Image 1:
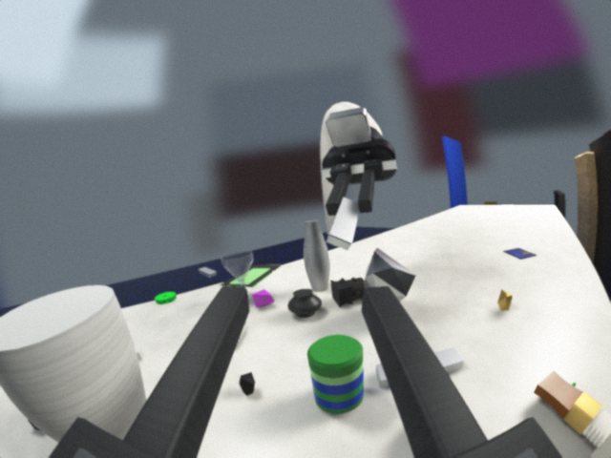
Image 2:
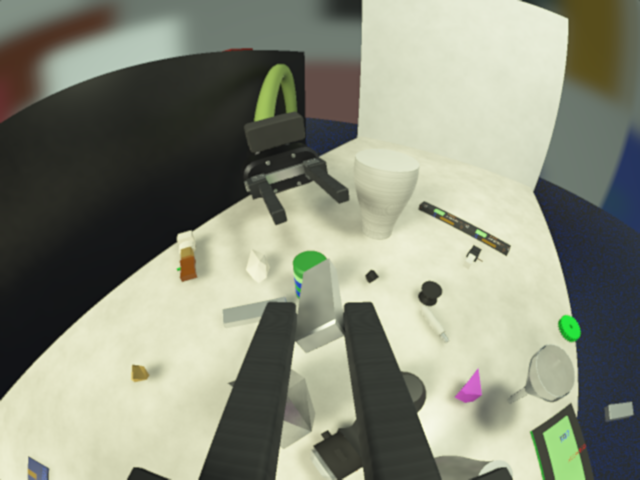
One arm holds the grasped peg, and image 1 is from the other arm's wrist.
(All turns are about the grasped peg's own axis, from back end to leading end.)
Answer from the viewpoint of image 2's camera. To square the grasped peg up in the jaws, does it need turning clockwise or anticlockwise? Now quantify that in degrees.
clockwise, 32°
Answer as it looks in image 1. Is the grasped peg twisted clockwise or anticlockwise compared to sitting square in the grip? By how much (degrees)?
clockwise, 32°
